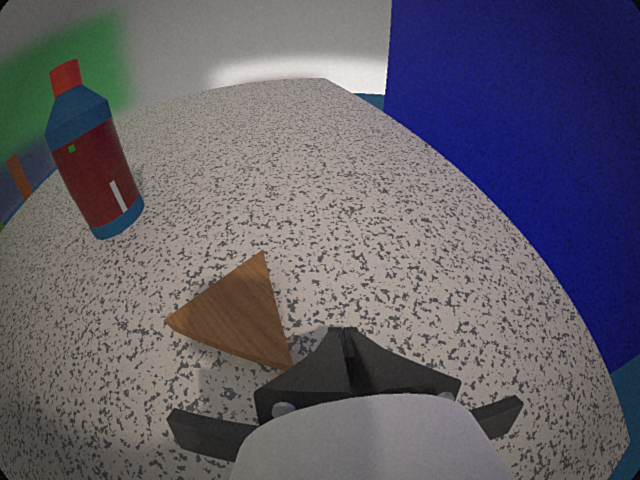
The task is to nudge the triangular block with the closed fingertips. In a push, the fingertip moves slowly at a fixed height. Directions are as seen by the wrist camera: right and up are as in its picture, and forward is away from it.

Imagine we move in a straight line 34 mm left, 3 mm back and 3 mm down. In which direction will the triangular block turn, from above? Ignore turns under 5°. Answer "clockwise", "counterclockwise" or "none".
clockwise

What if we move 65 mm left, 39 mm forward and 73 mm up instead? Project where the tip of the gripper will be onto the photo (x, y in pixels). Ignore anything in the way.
(230, 195)

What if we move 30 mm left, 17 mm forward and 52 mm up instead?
(279, 227)
